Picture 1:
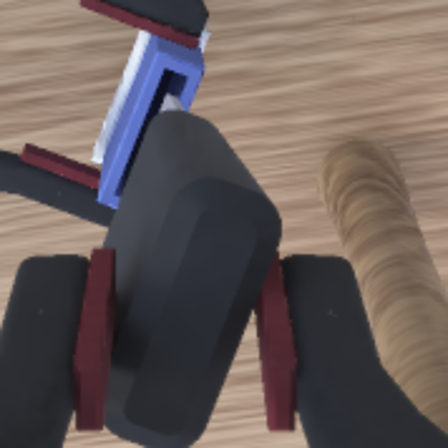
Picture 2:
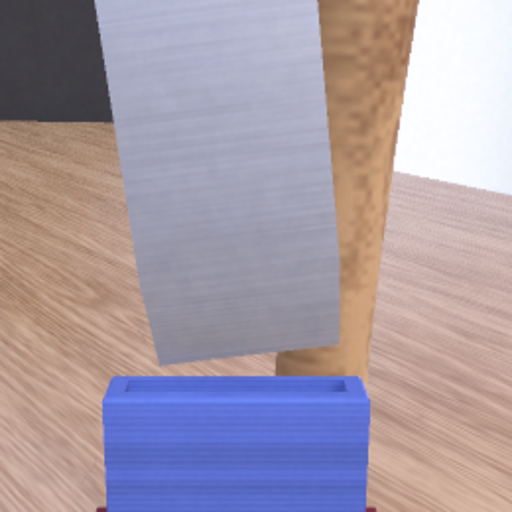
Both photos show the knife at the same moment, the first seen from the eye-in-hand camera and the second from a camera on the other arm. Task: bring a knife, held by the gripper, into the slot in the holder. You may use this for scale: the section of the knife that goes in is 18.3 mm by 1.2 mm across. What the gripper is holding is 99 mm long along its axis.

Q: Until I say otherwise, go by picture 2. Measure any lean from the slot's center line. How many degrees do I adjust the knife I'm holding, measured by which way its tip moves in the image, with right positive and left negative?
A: -7°
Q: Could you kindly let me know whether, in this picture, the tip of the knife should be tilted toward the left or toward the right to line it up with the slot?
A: The tip should be tilted toward the left.
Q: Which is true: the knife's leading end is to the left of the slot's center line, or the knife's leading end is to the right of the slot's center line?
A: Right
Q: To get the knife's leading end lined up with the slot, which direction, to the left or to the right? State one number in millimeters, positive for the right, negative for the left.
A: -1.2
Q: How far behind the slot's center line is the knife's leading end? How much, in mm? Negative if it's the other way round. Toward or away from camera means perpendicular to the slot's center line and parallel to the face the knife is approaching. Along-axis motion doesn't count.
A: 0.0
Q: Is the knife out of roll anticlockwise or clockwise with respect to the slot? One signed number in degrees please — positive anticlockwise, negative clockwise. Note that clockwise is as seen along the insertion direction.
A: 0
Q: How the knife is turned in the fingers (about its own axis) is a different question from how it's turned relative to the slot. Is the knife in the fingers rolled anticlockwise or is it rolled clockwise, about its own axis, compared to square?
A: Clockwise
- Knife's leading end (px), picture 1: (147, 149)
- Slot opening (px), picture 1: (150, 136)
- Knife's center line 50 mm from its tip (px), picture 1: (161, 207)
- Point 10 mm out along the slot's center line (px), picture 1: (150, 153)
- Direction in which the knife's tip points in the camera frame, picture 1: [-0.03, -0.12, 0.99]
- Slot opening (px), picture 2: (236, 386)
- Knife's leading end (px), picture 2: (249, 354)
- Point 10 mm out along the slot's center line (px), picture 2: (236, 281)
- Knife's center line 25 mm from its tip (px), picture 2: (215, 73)
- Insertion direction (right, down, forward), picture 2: [0.00, 0.94, 0.35]
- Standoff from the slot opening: 3.1 mm
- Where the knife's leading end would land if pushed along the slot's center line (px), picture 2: (249, 386)
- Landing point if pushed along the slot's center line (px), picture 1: (147, 144)
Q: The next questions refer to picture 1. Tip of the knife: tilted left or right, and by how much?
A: Left by 2°
